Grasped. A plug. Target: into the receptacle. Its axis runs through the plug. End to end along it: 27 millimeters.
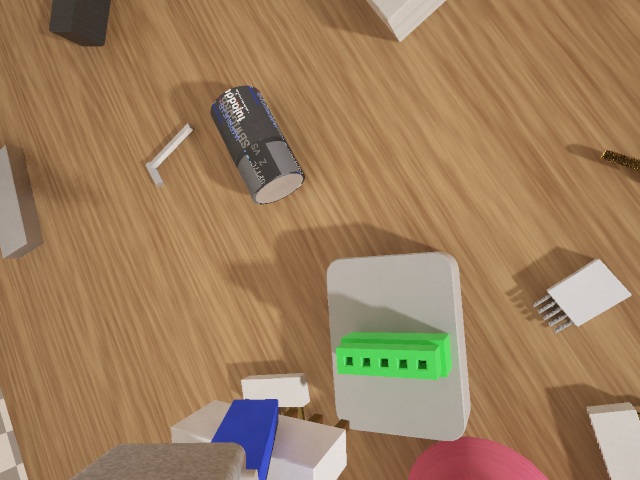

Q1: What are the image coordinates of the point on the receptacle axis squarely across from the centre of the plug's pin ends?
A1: (317, 422)
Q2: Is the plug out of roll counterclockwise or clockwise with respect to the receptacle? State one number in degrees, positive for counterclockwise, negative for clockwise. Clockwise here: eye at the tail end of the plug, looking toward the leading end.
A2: -5
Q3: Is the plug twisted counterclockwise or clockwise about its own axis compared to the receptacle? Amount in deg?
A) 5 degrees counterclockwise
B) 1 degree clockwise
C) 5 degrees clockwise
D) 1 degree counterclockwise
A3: C
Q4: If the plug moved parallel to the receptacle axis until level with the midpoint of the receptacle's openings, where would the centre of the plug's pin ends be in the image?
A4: (366, 357)
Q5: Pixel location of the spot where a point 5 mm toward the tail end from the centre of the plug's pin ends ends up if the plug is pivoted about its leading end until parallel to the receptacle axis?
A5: (285, 419)
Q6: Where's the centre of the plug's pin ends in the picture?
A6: (294, 412)
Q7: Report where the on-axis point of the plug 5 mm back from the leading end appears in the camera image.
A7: (285, 420)
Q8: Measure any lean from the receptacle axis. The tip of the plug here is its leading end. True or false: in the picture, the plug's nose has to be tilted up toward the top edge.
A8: False
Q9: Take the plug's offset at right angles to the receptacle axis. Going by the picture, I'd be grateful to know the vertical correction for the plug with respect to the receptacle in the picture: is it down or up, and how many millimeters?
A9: Down, 1.3 mm
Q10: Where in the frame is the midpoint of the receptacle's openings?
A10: (383, 363)
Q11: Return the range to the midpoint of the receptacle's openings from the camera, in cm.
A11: 18.2 cm
